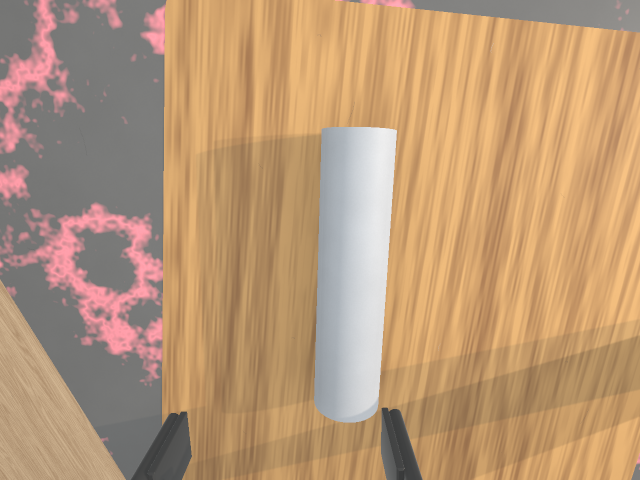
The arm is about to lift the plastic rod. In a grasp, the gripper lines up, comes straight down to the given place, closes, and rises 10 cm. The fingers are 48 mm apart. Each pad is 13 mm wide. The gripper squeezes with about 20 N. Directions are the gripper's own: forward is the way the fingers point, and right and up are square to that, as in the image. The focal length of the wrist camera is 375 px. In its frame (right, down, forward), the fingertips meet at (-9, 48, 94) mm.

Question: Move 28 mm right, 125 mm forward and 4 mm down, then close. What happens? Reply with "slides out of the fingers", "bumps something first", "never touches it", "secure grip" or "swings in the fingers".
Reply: secure grip

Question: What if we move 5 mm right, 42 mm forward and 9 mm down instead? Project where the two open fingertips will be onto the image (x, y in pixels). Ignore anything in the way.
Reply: (243, 372) and (374, 370)

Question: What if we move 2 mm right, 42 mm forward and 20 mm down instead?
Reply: (237, 398) and (366, 395)

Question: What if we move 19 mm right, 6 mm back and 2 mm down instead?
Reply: (262, 456) and (464, 452)

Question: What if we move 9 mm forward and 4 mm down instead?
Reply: (201, 424) and (375, 421)
